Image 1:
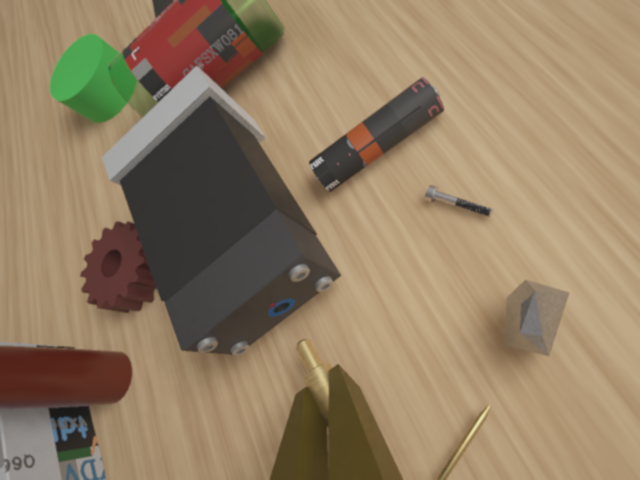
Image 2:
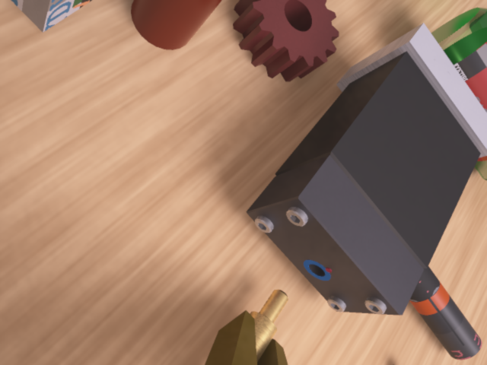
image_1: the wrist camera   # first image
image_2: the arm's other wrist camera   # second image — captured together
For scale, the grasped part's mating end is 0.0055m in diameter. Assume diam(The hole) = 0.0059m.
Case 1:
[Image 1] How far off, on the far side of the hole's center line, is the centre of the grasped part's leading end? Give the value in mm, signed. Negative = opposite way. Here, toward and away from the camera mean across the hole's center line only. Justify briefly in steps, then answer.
Image 1: tip at (301, 342), hole at (281, 307)
Image 2: tip at (282, 293), hole at (316, 270)
Let g be the gap along the axis, d the offset away from image 1's camera, and s the offset to the right in image 1
s ≈ 0.6 mm
In image 1 it looks 13.2 mm out along the axis: 0.92 g + 0.4 d = 13.2
In image 2 it looks -5.2 mm across the axis (right is positive): -0.8 d + 0.6 s = -5.2
Solving: g = 11.3 mm, d = 7.0 mm
Final answer: 7.0
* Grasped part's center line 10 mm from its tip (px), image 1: (315, 368)
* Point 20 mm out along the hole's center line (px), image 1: (309, 361)
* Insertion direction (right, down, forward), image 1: [-0.47, -0.74, 0.49]
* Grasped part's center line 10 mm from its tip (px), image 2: (265, 318)
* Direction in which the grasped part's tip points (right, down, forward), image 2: [0.56, -0.65, 0.51]
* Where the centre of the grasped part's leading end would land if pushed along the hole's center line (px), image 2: (299, 266)
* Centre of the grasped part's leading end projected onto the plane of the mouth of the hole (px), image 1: (287, 314)
